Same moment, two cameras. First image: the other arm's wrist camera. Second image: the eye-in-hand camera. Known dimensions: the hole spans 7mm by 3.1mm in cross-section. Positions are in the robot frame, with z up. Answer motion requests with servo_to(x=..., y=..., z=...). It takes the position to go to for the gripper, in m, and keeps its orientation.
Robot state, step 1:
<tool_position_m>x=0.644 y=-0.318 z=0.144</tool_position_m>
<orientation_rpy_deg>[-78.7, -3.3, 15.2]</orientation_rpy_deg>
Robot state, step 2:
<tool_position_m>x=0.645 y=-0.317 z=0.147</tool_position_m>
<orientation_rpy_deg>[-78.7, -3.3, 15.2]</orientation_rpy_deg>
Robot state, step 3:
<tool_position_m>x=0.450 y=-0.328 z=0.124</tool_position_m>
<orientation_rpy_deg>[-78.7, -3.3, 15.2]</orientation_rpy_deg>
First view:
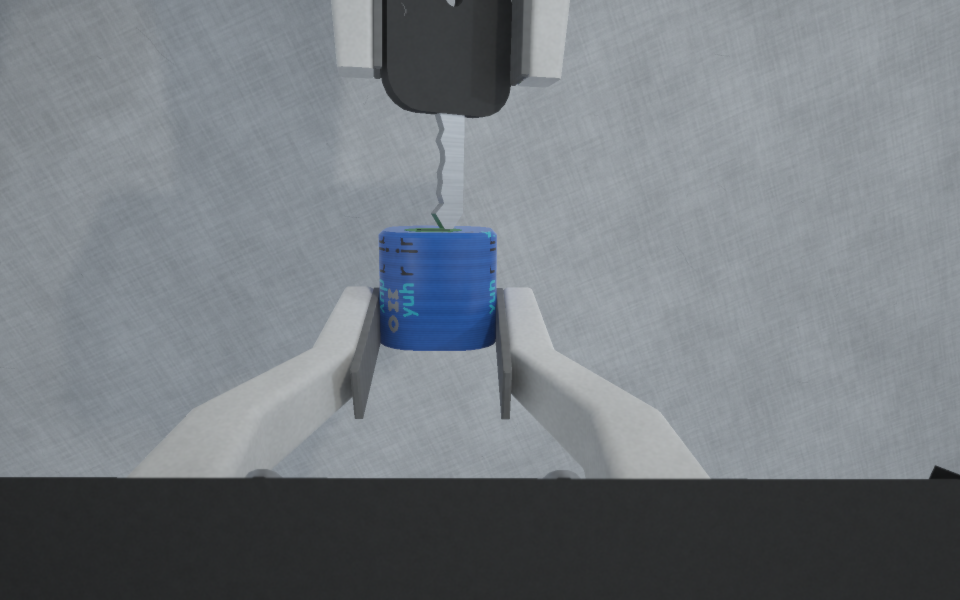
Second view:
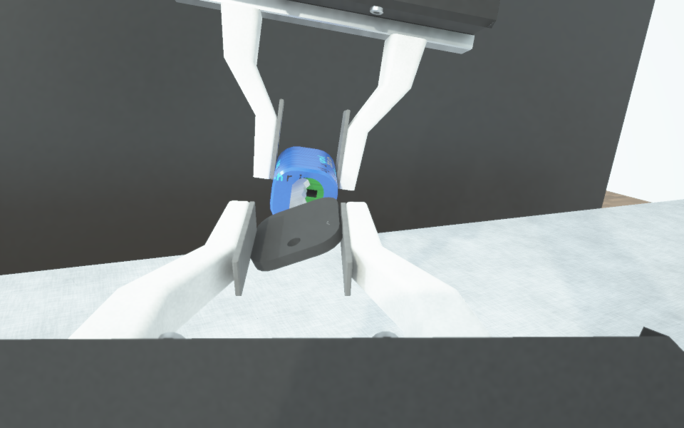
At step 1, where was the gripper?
x=0.644 y=-0.318 z=0.144
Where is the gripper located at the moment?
x=0.450 y=-0.328 z=0.124
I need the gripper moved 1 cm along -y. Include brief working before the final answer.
Now at x=0.450 y=-0.328 z=0.124
Move by x=0.000 y=-0.010 z=0.000
x: 0.450 + 0.000 = 0.450
y: -0.328 - 0.010 = -0.338
z: 0.124 + 0.000 = 0.124
So: servo_to(x=0.450, y=-0.338, z=0.124)
